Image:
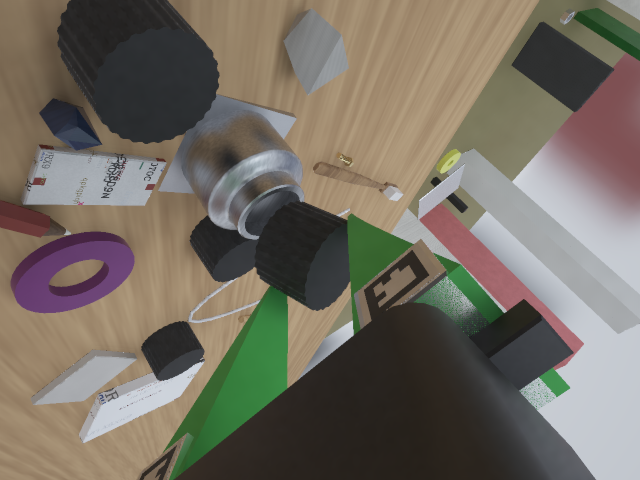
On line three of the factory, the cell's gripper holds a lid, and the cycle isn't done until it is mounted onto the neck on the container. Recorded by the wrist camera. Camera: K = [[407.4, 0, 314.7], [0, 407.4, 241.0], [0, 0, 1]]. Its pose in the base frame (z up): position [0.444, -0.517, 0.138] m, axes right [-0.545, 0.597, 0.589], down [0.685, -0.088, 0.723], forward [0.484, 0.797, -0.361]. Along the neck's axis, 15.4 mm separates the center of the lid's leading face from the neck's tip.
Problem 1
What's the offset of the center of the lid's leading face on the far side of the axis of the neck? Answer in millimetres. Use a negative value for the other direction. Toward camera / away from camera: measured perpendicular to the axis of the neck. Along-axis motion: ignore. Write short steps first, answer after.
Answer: Leading end at x=286, y=243, neck at x=273, y=214
Gap along the axis ≈ 15.4 mm
Pushed straight on, it lands at x=270, y=219
Its miss has a component of 2.8 px away from the camera
Scale that way ≈ 1.1 px/mm
Offset = 2.8 / 1.1 = 2.5 mm
Answer: 2.5
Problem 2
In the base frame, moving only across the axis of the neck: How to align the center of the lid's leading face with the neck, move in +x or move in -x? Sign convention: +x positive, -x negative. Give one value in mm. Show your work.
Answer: Move right ≈ 2.5 mm, along [-0.81, 0.58, 0.05]
Move away from the camera ≈ -2.5 mm, along [0.58, 0.81, 0.07]
x: 2.5 × -0.81 + -2.5 × 0.58 = -3.5 mm
Answer: -3.5
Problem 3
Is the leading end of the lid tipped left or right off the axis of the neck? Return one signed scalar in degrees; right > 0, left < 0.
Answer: -23
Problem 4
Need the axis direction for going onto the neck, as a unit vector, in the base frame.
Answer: [0.00, 0.08, -1.00]
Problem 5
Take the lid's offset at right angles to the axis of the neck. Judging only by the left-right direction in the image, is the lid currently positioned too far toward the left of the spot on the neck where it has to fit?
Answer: Yes
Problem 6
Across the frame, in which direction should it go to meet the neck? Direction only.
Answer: right
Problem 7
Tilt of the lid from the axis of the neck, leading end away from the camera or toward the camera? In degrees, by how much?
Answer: away, 10°
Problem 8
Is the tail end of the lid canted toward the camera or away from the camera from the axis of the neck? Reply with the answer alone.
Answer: toward
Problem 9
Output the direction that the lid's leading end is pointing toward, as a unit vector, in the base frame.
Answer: [0.42, -0.02, -0.91]
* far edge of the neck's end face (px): x=283, y=228
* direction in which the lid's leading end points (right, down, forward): [-0.78, -0.37, 0.51]
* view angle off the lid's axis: 56°
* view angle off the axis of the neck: 58°
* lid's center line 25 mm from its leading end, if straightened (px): x=315, y=284
